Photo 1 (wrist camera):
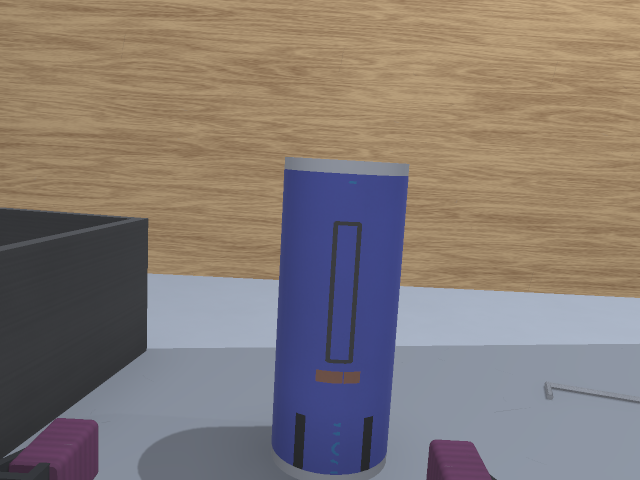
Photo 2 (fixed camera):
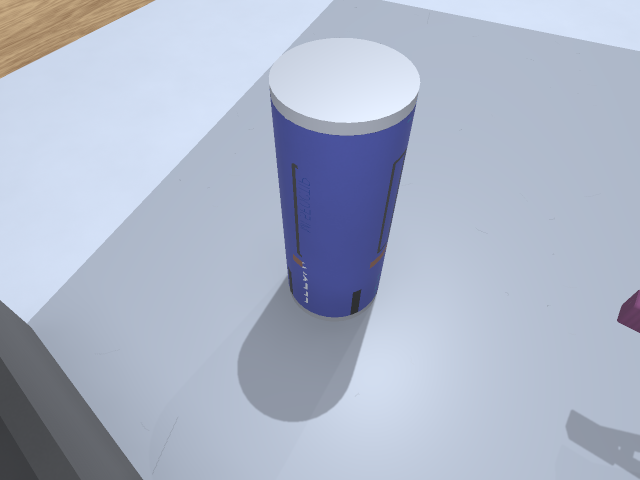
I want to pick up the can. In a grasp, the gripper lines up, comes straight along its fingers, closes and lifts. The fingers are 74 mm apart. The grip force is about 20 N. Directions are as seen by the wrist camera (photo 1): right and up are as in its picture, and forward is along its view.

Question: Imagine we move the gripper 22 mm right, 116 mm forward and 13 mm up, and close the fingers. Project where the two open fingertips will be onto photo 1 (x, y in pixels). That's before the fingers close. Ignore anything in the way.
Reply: (256, 319) and (426, 329)

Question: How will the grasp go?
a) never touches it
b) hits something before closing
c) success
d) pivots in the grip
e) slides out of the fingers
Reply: c

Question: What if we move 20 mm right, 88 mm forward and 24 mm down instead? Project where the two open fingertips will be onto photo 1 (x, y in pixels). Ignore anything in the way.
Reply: (242, 425) and (435, 436)
